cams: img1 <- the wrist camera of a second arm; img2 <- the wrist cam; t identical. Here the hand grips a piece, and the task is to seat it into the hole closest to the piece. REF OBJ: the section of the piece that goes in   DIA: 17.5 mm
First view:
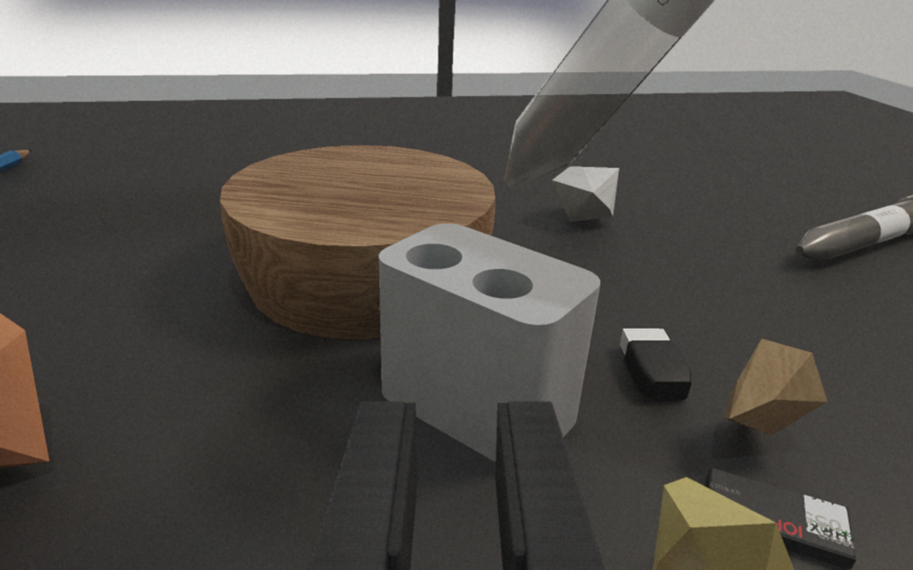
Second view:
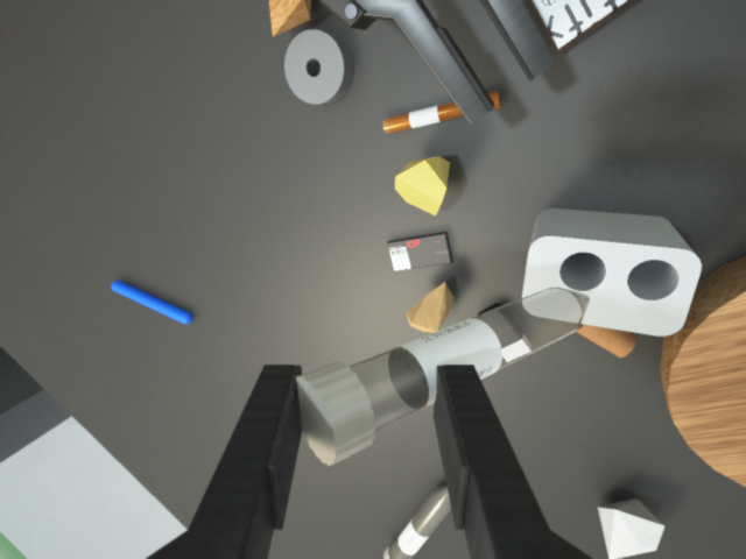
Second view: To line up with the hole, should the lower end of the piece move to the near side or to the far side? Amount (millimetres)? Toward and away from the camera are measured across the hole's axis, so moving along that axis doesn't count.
1 mm to the far side
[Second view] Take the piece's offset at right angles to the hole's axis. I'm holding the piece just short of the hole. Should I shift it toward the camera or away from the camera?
I should shift it away from the camera.
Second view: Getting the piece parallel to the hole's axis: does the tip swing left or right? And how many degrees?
32° left
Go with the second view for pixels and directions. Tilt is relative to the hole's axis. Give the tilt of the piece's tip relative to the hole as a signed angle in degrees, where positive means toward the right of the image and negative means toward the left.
+32°
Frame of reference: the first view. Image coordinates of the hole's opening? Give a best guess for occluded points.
(502, 283)
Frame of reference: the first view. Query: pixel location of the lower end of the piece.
(511, 181)
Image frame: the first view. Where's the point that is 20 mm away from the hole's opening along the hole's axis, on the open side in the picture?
(508, 221)
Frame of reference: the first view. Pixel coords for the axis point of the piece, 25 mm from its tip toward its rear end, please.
(566, 114)
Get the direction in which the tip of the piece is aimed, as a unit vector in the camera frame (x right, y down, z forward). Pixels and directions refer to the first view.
[-0.47, 0.55, 0.69]
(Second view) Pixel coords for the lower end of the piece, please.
(584, 299)
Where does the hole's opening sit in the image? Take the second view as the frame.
(582, 271)
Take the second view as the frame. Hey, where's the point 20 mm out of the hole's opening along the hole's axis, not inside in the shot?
(584, 289)
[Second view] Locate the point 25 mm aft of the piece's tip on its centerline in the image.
(541, 318)
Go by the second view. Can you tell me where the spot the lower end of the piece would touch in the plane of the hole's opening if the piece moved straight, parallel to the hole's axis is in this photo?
(581, 269)
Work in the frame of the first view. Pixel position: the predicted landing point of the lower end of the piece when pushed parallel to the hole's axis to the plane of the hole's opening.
(502, 284)
